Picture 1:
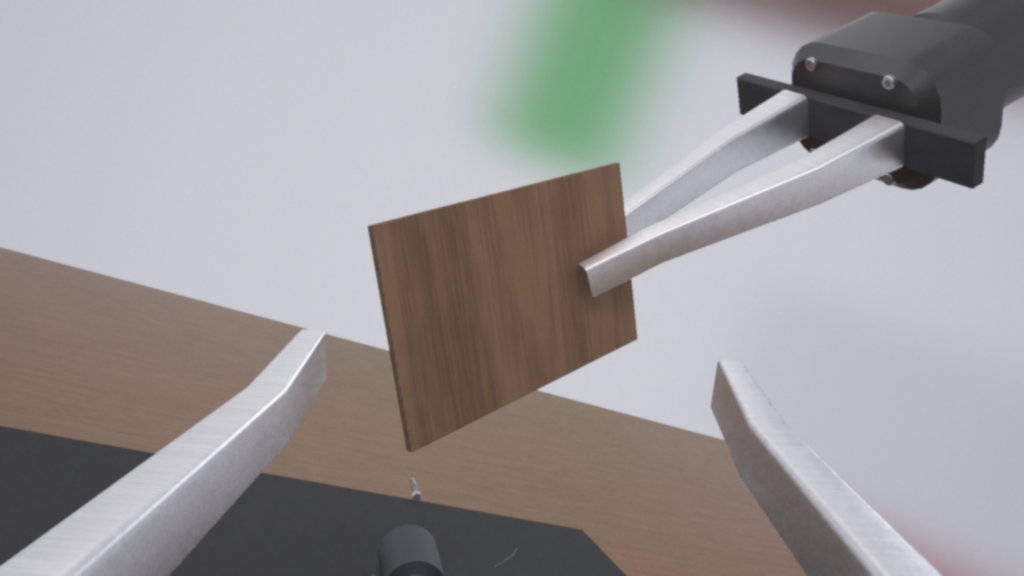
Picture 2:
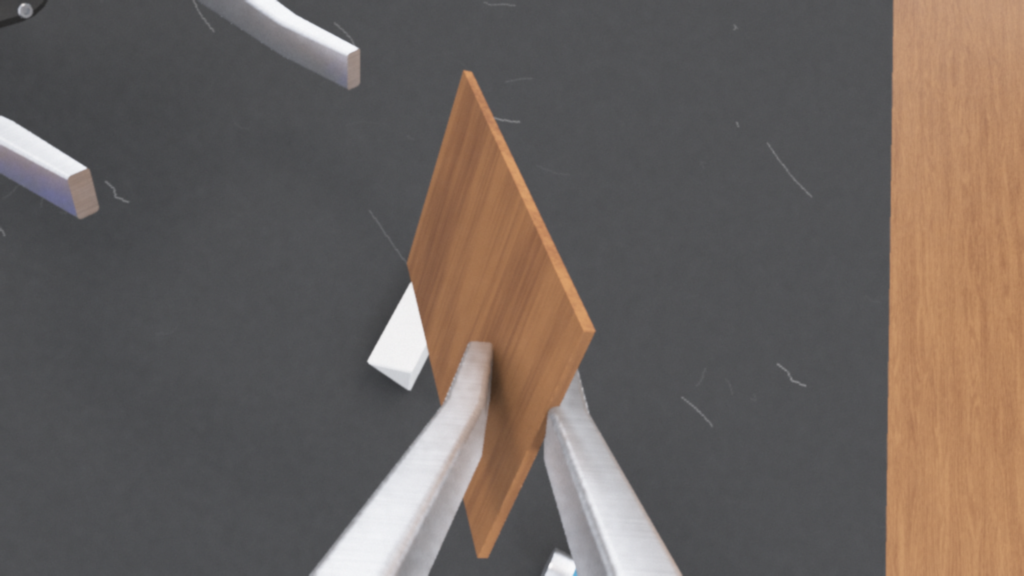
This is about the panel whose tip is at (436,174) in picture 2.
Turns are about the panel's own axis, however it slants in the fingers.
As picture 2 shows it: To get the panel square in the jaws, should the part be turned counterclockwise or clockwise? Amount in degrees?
Counterclockwise, 15.5 degrees

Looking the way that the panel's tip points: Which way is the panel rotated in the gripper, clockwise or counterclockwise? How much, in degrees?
Clockwise, 15.5 degrees

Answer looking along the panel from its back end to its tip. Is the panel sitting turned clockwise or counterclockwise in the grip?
Clockwise
